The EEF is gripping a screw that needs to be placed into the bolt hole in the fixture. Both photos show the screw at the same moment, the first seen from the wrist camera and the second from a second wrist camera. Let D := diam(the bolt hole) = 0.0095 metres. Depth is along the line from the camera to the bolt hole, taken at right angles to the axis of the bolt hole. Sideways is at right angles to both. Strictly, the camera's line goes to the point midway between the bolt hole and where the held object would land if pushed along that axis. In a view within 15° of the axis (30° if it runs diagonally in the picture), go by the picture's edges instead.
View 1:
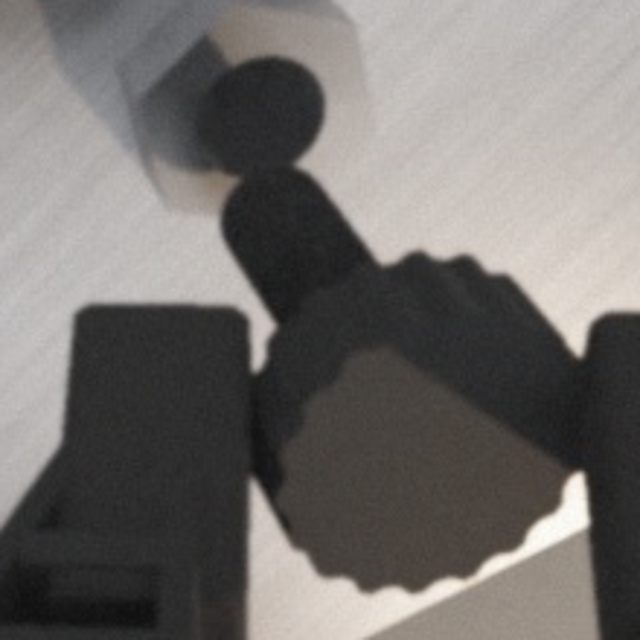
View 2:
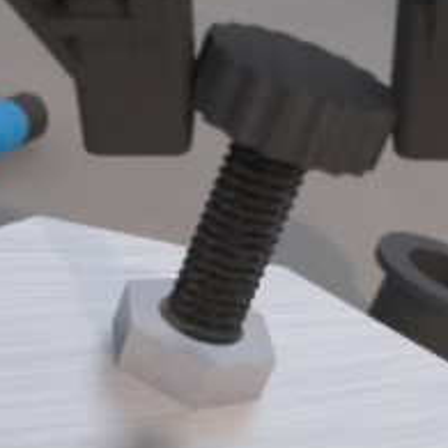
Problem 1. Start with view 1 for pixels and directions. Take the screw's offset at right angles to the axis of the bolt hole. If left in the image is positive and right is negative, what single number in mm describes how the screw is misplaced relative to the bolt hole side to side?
+3 mm
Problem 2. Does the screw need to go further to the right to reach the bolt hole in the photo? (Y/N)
Y
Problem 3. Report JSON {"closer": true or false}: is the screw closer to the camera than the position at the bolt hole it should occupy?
{"closer": false}
